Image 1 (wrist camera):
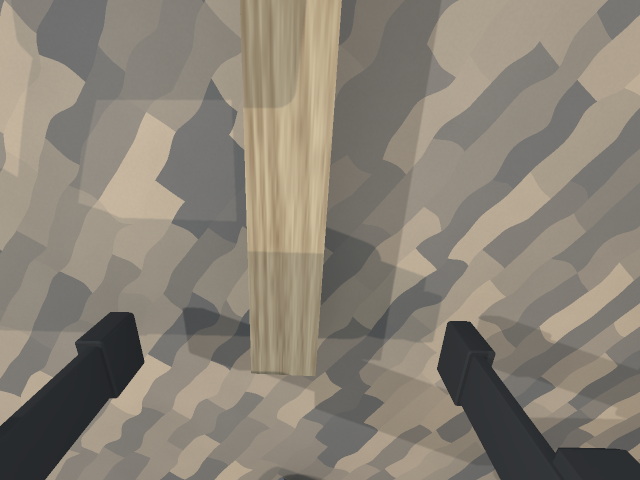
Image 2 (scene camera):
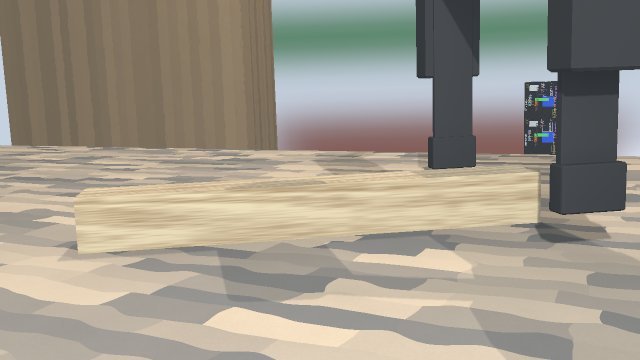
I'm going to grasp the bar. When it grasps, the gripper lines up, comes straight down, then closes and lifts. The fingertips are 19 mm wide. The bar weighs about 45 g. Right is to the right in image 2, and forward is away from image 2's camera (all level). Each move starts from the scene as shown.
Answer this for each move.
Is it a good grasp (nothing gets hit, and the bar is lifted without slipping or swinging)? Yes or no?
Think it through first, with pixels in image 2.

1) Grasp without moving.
Open fingertips: [455, 168] and [579, 207]
Their height above the table: 14 mm
Way in: clear.
The fingers overlap it by 6 mm from their tips.
Width at the pads: 21 mm
Once gripped, the pads press on it head-on.
Weight: about 45 g
Center of mass: [315, 205], 78 mm horizontally from the middle of where it's gripped
The pads can hold that.
Answer: Yes

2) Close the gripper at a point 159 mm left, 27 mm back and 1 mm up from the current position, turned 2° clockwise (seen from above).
Open fingertips: [109, 186] and [44, 242]
Their height above the table: 14 mm
Way in: clear.
The fingers overlap it by 5 mm from their tips.
Width at the pads: 21 mm
Once gripped, the pads press on it head-on.
Weight: about 45 g
Center of mass: [315, 205], 82 mm horizontally from the middle of where it's gripped
The pads can hold that.
Answer: Yes
